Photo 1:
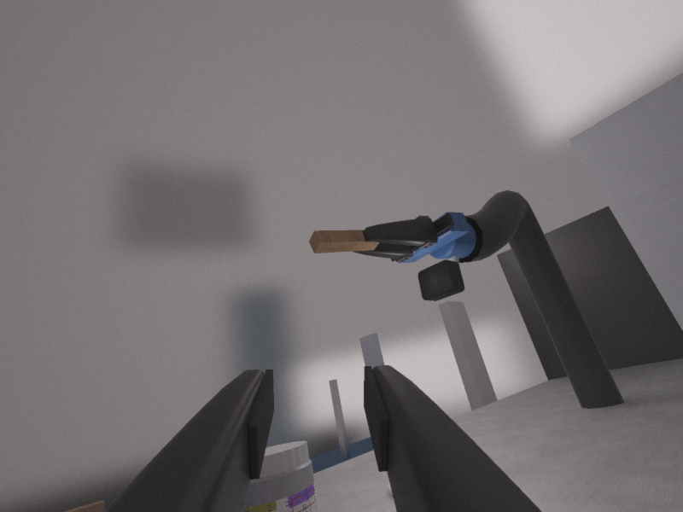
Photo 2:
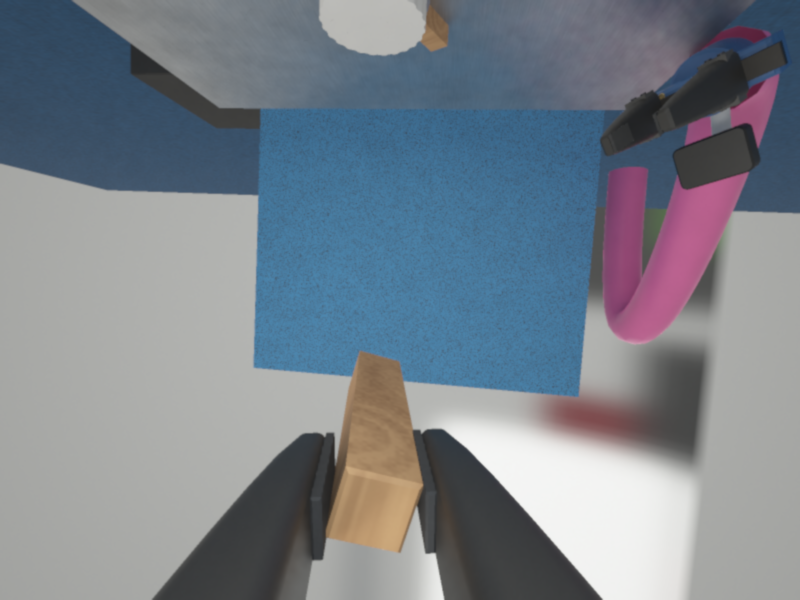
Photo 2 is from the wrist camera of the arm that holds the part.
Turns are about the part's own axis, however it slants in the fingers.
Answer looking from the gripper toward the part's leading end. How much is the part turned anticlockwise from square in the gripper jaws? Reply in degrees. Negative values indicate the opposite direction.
-17
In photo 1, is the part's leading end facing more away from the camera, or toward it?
toward
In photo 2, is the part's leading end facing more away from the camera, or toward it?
away
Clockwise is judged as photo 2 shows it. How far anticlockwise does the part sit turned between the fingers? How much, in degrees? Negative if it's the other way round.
-17
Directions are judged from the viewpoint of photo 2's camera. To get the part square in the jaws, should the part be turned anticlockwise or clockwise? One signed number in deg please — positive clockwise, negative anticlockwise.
-17
